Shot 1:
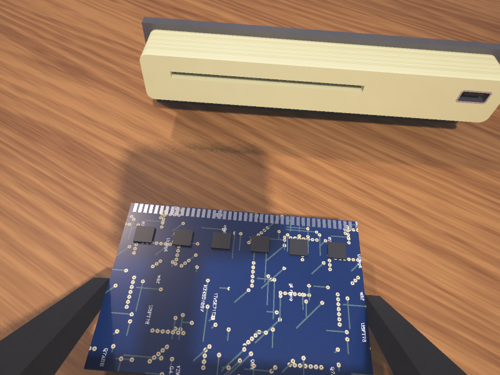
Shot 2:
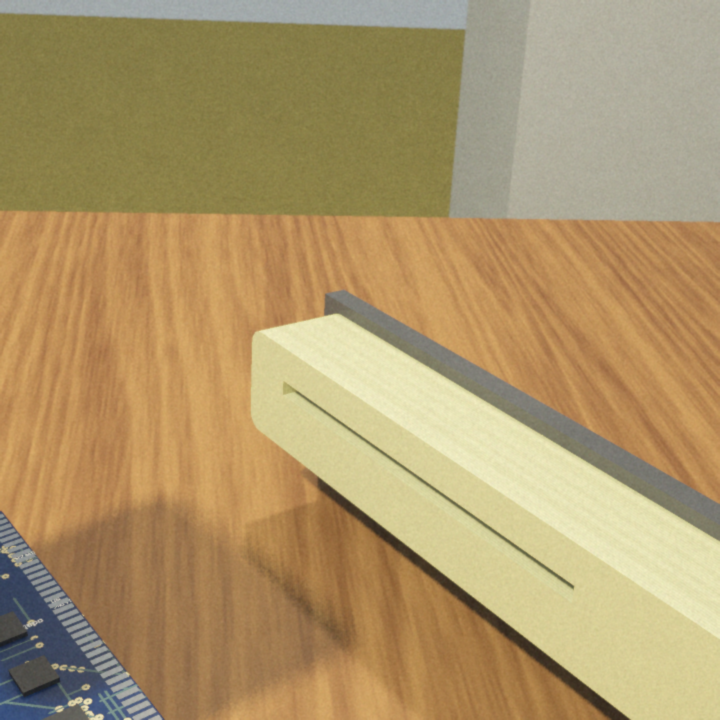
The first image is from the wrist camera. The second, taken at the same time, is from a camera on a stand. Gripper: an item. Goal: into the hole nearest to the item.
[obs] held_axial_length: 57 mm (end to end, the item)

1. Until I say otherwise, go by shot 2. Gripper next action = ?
Swing the item's tail end 3 degrees toward the top of the picture and 4 degrees to the near side, pivoting on its leading end. Move the item 8 mm toward the top of the picture and 15 mm to the near side. Then slide it straight in.
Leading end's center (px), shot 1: (244, 212)
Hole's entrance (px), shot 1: (267, 81)
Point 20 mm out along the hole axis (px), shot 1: (266, 110)
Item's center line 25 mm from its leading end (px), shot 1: (238, 275)
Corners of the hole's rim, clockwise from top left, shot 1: (171, 71), (363, 85), (361, 92), (172, 78)
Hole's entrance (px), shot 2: (408, 477)
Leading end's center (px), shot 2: (93, 630)
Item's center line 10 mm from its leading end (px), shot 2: (37, 652)
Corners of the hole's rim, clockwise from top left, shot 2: (284, 381), (572, 584), (570, 602), (283, 395)
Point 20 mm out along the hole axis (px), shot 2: (321, 505)
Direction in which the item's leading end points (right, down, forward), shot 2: [0.82, -0.28, 0.50]
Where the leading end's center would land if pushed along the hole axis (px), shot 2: (383, 529)
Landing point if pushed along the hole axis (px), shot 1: (251, 107)
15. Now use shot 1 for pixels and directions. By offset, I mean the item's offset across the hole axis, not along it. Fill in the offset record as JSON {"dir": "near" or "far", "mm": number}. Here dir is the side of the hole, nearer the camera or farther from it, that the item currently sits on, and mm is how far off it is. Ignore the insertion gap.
{"dir": "far", "mm": 15}
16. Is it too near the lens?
No
